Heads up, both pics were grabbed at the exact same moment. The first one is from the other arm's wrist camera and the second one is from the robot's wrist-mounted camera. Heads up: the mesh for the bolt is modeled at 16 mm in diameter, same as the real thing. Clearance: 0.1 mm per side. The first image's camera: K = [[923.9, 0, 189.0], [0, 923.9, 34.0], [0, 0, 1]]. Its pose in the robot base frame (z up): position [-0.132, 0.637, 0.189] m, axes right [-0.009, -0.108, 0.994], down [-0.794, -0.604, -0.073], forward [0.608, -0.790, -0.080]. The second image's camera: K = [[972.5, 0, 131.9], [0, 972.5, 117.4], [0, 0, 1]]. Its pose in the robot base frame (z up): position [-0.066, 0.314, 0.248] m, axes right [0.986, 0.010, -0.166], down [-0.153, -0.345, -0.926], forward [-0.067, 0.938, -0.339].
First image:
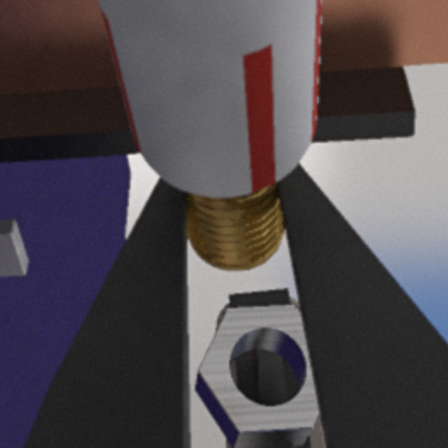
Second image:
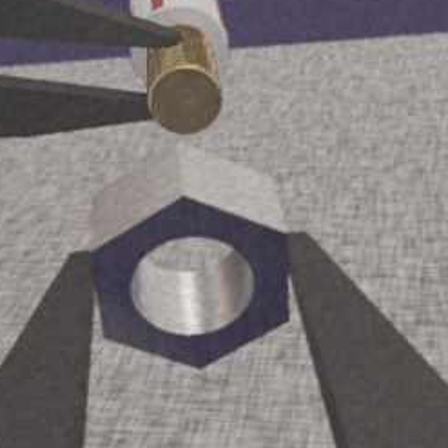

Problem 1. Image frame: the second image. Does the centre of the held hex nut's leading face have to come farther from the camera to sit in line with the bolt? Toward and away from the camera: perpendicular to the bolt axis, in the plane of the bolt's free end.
yes

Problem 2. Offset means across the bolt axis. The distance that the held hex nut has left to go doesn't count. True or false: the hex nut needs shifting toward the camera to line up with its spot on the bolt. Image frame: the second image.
False

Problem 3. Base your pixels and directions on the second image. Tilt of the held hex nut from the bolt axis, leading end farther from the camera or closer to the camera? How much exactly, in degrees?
8 degrees closer

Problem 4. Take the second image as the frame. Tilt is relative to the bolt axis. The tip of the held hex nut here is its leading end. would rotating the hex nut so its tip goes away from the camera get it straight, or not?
yes

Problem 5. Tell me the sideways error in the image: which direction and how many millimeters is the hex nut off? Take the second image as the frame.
Left, 2.4 mm

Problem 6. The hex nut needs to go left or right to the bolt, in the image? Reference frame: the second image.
Right
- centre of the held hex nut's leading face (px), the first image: [268, 366]
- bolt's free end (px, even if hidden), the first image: [235, 226]
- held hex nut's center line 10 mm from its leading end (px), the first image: [262, 380]
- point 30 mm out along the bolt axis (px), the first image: [242, 298]
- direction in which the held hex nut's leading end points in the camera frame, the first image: [0.05, -0.60, -0.80]
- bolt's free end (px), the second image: [185, 101]
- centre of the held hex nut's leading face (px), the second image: [185, 227]
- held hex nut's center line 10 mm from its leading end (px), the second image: [190, 270]
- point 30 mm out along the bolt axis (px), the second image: [192, 160]
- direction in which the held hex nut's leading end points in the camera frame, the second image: [-0.02, -0.48, 0.87]
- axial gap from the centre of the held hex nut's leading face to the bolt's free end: 6.19 cm
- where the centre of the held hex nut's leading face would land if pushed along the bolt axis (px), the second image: [172, 85]
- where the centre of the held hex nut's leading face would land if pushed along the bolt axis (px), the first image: [260, 238]

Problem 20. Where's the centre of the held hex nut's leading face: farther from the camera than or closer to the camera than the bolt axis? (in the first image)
closer

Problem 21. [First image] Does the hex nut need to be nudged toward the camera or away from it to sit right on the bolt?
Away from it
